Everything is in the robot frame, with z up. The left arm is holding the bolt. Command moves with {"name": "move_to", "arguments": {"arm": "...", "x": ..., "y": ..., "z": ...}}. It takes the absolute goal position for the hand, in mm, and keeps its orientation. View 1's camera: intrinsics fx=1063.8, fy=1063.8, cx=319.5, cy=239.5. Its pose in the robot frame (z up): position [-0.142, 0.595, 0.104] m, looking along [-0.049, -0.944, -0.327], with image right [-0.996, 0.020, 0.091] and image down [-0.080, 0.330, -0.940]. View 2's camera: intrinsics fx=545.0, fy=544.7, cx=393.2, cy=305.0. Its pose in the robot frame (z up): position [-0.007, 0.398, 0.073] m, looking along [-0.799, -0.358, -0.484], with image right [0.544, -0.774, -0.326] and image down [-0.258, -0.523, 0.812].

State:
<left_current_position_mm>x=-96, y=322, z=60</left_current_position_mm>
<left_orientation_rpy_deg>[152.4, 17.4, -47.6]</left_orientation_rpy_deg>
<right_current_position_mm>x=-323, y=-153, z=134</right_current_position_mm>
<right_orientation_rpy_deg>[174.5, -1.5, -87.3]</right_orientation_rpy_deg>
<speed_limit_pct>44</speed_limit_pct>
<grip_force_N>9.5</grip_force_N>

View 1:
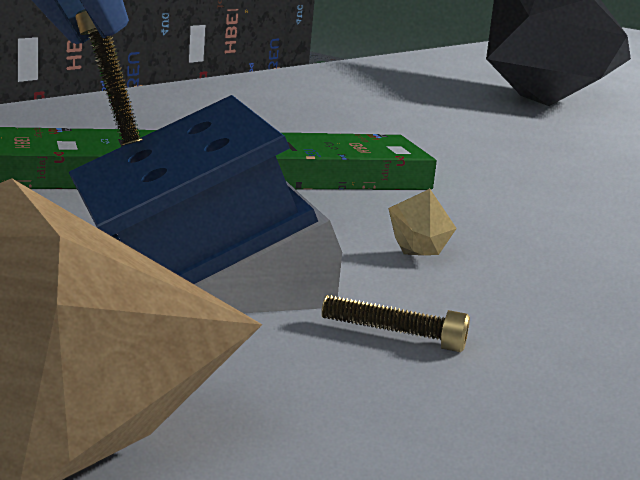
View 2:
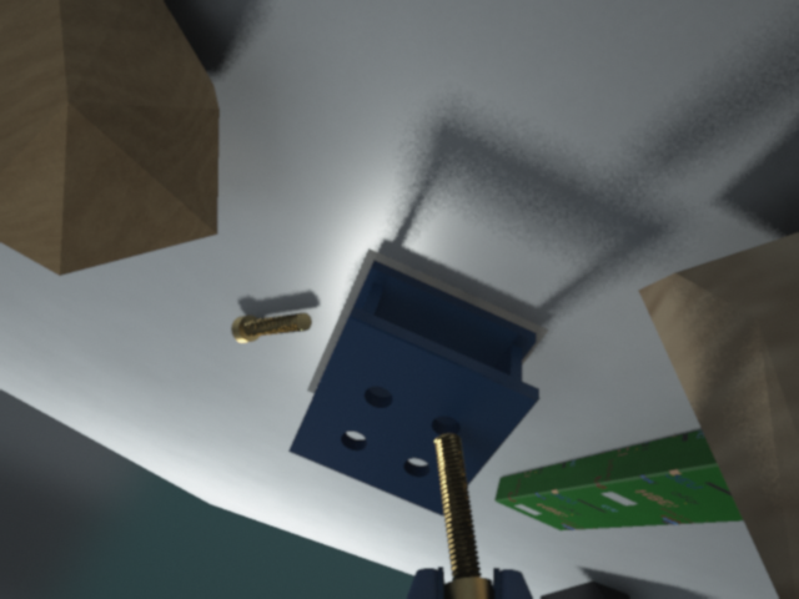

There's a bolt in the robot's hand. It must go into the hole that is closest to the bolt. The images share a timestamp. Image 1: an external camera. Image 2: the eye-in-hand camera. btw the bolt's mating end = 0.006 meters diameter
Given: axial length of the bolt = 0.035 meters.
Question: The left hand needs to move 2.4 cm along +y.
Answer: {"name": "move_to", "arguments": {"arm": "left", "x": -96, "y": 346, "z": 60}}
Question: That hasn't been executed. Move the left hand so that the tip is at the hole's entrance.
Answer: {"name": "move_to", "arguments": {"arm": "left", "x": -98, "y": 322, "z": 57}}
